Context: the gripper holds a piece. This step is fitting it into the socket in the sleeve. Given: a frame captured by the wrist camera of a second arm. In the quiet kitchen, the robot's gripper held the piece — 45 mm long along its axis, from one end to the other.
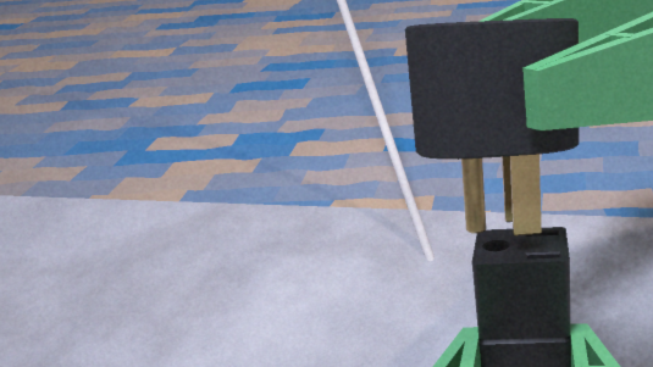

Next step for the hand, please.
Swing the piece's tail end 8° nearer to the camera, pivoting on its leading end. Turn it 11° clockwise, as seen from its tail end. Move the piece 4.5 mm to the right and 1.4 mm nearer to the camera. Then push it straight in.
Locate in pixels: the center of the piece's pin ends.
(501, 229)
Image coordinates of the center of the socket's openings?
(521, 244)
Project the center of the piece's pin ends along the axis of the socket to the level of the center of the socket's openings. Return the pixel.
(502, 243)
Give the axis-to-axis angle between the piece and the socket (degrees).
8
